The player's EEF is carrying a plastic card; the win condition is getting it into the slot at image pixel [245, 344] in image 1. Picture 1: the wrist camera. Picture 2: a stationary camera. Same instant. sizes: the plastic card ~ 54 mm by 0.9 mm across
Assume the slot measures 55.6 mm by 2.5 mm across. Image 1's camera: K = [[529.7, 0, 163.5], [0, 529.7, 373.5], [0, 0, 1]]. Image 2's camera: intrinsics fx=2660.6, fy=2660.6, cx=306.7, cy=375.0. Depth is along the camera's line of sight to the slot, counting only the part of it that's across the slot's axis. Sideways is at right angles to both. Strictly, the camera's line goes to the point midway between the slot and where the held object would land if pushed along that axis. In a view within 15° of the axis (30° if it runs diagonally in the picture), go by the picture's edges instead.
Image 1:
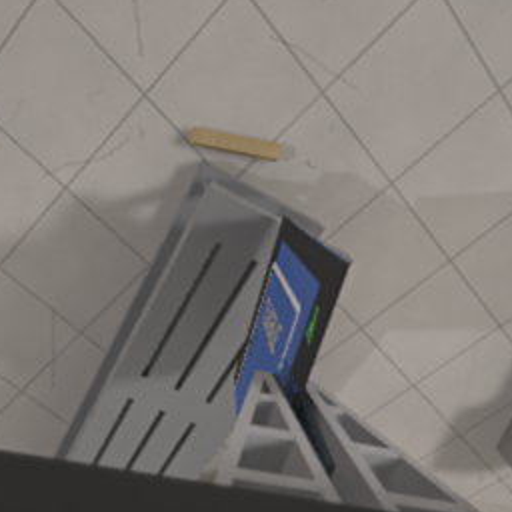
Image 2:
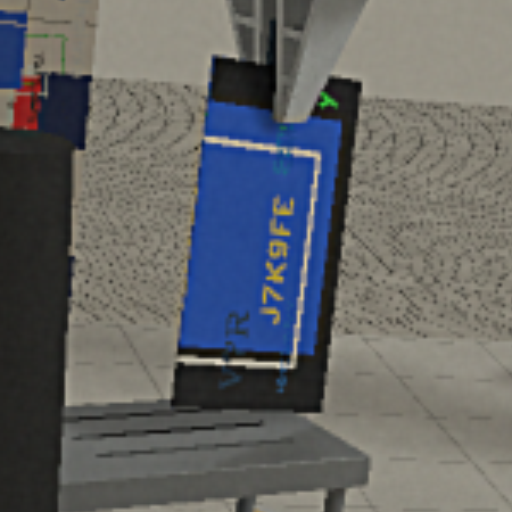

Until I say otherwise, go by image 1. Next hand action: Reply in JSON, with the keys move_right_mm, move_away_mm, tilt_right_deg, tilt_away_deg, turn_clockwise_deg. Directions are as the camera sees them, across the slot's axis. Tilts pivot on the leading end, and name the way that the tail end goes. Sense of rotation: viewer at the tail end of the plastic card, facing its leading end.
{"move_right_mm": -8.6, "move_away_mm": 17.7, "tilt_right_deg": 2, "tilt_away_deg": 13, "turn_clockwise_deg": 14}
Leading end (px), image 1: (258, 300)
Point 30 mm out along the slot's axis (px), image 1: (259, 393)
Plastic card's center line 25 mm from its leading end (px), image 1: (264, 321)
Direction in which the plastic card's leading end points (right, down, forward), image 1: [0.10, -0.36, 0.93]
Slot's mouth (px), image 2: (196, 447)
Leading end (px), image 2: (248, 410)
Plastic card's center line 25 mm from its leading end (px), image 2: (260, 311)
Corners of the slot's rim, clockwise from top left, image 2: (94, 454), (290, 438), (295, 441), (98, 457)
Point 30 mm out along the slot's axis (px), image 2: (209, 331)
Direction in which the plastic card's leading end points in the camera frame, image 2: [-0.12, 0.99, 0.06]
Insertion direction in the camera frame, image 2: [-0.12, 0.95, 0.28]
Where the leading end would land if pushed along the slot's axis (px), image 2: (245, 433)
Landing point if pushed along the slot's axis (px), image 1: (255, 292)
